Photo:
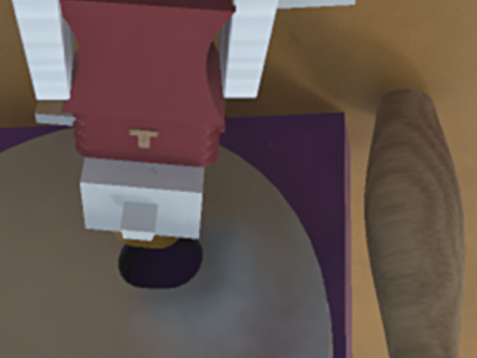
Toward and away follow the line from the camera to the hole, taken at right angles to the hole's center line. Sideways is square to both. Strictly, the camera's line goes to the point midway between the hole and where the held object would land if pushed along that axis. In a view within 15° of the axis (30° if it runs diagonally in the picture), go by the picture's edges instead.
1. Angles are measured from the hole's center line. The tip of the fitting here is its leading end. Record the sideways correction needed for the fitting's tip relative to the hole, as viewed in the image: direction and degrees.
Right, 13.1°

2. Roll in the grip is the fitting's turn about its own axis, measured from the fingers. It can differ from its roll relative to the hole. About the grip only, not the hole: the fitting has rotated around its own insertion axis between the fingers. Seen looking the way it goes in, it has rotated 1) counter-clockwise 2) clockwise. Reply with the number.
2

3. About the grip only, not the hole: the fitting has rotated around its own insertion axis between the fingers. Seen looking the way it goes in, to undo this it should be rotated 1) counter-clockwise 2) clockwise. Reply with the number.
1

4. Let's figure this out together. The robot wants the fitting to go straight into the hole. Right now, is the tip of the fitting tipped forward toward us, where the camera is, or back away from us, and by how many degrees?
Back away from us, 7.5 degrees.

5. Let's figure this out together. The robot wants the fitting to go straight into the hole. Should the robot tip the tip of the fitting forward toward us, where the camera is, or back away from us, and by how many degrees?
Forward toward us, 7.5 degrees.

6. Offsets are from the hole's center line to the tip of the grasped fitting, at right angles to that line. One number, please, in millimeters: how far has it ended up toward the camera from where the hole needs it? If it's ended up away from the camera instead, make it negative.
-8 mm

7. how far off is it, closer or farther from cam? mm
farther, 8 mm

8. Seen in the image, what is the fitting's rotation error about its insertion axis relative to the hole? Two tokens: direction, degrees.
anticlockwise 2.9

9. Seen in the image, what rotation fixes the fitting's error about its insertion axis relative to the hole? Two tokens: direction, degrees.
clockwise 2.9
